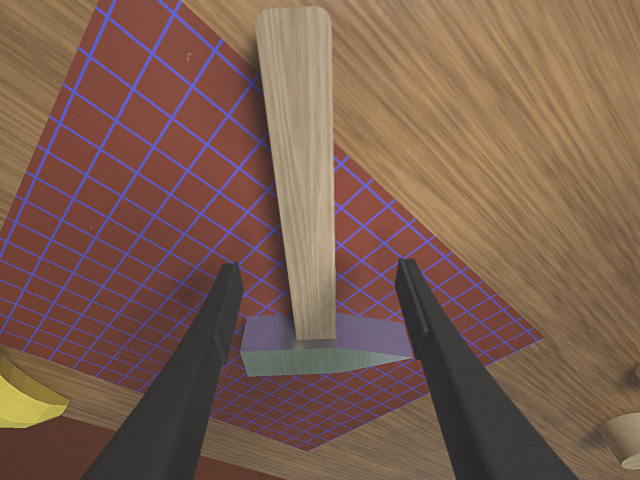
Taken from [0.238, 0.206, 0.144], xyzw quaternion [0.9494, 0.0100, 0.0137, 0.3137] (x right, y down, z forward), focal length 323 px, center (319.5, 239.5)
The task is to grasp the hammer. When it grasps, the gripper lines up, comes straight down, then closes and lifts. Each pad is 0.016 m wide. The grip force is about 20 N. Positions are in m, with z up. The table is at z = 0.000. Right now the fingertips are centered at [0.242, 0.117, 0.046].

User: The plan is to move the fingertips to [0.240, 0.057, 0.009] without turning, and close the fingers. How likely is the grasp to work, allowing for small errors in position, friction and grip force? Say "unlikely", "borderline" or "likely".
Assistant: likely
